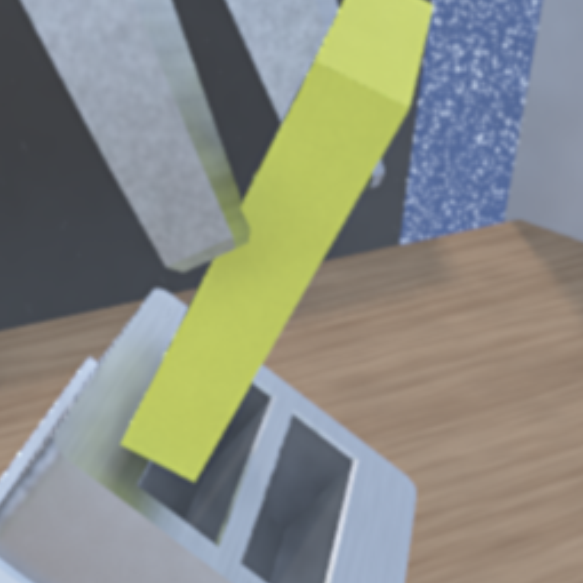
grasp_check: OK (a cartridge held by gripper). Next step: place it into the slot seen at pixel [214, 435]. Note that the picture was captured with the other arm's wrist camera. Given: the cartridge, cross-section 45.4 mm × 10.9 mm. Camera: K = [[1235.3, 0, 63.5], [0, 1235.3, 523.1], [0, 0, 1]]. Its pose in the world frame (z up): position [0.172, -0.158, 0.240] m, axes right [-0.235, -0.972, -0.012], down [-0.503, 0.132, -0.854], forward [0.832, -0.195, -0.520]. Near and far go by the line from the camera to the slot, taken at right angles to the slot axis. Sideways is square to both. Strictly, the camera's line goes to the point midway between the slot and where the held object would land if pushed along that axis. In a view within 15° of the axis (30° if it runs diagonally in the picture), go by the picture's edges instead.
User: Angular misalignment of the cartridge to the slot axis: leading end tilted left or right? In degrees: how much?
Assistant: 10° right
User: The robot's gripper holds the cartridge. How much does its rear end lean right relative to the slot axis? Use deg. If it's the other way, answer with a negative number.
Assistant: -10
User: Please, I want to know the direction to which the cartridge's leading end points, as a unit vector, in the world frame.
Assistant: [0.25, 0.31, -0.92]
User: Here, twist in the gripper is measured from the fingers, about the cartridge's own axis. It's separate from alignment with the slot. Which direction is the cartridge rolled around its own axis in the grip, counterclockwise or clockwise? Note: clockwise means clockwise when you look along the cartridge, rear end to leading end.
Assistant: counterclockwise
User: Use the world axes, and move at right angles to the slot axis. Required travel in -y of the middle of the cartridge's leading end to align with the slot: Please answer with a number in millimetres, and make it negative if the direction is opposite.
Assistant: 5.4
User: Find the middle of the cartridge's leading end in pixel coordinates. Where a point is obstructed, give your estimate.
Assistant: [193, 381]
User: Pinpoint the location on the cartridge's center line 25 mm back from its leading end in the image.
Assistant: [270, 236]
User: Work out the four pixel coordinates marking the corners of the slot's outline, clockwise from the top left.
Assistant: [212, 348], [273, 395], [216, 543], [140, 485]
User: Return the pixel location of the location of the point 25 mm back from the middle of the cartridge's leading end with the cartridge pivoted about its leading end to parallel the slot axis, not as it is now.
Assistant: [302, 251]
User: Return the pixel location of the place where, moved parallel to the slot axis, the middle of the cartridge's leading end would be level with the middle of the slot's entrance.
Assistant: [173, 405]
